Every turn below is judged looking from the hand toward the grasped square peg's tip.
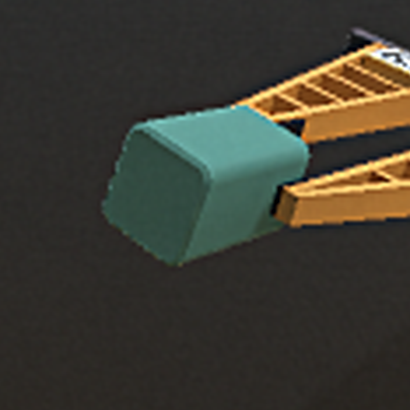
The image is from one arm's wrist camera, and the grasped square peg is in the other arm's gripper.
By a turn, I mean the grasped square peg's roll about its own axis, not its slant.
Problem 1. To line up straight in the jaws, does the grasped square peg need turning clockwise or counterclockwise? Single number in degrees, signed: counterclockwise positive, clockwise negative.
-5
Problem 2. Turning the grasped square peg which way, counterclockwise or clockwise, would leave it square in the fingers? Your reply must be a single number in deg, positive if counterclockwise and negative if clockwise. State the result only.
-5
